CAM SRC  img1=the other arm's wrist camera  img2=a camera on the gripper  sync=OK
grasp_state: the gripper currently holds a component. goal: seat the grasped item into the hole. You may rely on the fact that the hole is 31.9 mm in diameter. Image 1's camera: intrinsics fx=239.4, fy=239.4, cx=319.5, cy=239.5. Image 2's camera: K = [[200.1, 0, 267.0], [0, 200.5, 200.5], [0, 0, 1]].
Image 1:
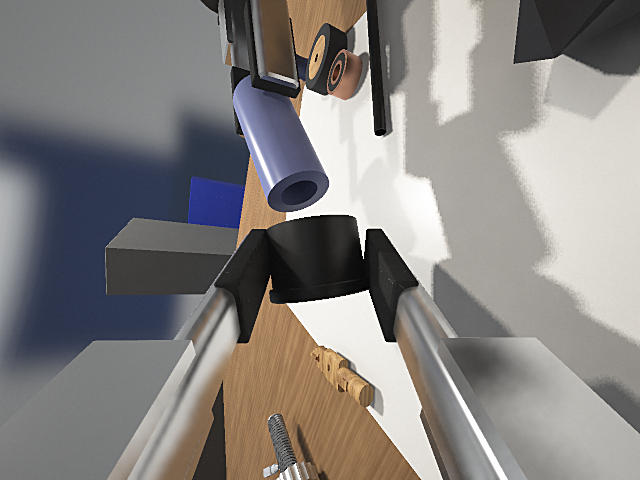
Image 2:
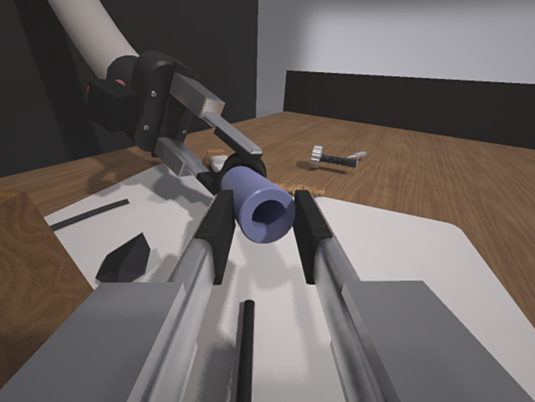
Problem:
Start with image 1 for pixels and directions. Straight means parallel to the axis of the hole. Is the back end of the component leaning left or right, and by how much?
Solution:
Left, 13°
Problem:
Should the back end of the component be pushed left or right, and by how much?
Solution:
Right, 13°
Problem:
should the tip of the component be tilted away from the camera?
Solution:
yes
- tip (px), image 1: [299, 193]
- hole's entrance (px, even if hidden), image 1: [311, 226]
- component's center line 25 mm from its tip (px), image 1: [282, 153]
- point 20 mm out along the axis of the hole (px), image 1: [305, 184]
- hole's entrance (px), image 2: [241, 182]
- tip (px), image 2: [240, 185]
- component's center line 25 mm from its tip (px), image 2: [248, 194]
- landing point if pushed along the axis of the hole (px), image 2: [242, 179]
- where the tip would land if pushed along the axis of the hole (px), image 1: [303, 227]
